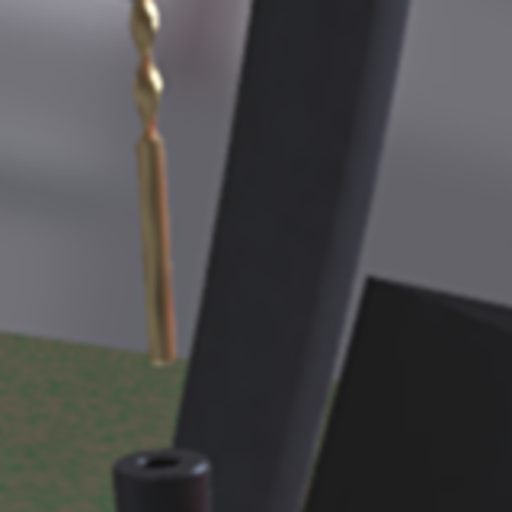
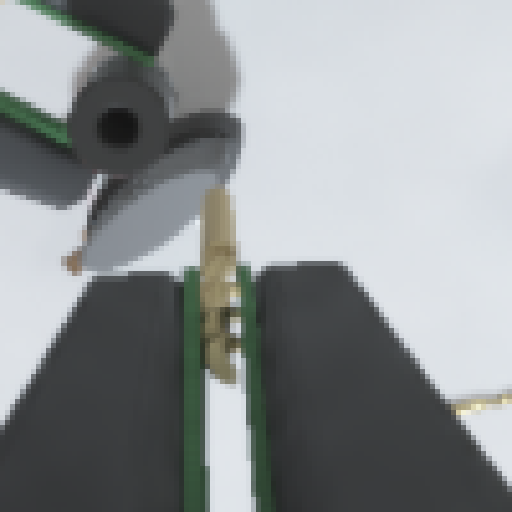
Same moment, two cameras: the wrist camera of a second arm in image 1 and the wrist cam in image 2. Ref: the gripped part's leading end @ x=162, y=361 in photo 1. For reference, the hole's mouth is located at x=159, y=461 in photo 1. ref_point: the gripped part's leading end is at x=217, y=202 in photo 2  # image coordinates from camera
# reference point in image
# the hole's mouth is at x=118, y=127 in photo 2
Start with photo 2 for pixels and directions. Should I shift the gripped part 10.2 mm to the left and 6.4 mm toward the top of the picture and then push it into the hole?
Yes. It's already straight, so go ahead.
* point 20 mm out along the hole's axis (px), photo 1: x=147, y=283
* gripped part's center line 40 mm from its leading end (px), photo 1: x=143, y=26
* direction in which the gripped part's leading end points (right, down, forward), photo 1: [0.05, 0.98, 0.20]
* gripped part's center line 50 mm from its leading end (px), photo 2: x=221, y=330
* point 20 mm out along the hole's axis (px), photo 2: x=107, y=156
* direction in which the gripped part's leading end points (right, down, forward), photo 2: [-0.06, 0.00, 1.00]
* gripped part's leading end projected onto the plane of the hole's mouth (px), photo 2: x=216, y=187
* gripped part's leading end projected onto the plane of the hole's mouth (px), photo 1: x=167, y=432
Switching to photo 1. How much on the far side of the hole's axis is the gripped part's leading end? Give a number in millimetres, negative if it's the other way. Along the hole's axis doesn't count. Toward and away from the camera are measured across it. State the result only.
12.0
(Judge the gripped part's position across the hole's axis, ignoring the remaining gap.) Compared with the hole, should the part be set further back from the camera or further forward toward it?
Further forward
